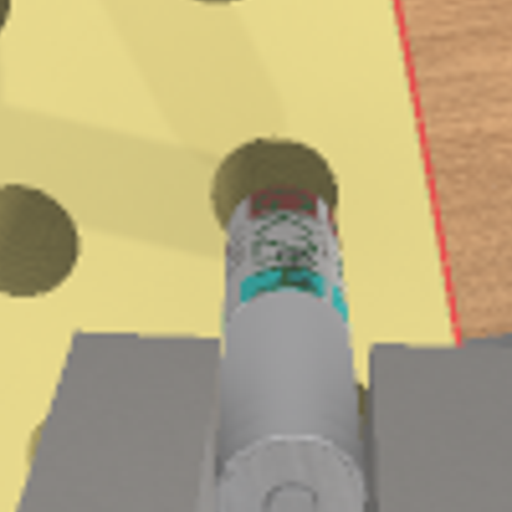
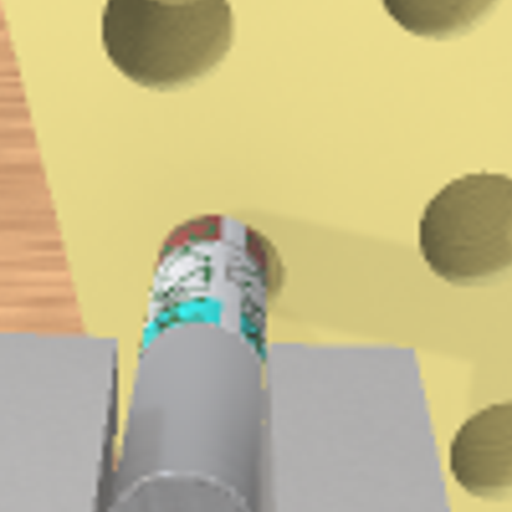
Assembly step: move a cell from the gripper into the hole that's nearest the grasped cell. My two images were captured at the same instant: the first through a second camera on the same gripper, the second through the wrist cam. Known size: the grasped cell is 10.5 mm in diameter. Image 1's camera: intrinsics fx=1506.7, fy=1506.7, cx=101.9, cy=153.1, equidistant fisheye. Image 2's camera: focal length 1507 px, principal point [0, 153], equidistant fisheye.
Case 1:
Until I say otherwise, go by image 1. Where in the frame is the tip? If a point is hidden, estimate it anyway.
[282, 235]

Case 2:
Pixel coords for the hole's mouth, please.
[274, 196]

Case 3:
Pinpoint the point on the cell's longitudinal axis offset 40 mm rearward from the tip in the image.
[290, 470]

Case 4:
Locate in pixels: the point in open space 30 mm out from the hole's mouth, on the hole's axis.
[262, 347]

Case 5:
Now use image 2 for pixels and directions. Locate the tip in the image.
[212, 264]

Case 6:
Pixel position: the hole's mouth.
[221, 277]

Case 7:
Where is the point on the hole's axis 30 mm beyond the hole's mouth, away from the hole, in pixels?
[220, 442]

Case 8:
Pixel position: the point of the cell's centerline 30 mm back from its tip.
[193, 431]

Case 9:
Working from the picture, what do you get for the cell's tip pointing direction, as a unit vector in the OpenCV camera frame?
[0.18, -0.36, 0.92]

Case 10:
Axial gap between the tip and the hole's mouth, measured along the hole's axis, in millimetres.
3 mm

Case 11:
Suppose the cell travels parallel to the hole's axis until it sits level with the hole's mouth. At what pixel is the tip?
[213, 251]

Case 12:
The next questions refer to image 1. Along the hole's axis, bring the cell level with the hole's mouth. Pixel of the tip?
[283, 223]

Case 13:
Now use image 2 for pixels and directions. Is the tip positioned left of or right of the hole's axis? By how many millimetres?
left, 1 mm

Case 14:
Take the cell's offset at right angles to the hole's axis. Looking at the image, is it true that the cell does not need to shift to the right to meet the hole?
No

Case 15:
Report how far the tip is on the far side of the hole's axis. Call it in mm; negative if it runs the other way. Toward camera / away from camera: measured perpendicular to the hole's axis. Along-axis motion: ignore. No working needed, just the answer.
-3

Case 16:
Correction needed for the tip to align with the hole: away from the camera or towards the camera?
away

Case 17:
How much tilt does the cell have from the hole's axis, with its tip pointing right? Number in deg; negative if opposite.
2.4

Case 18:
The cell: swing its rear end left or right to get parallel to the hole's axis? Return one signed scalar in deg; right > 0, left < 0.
2.4

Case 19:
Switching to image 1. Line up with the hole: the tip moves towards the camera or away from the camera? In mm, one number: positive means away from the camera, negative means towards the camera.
-3
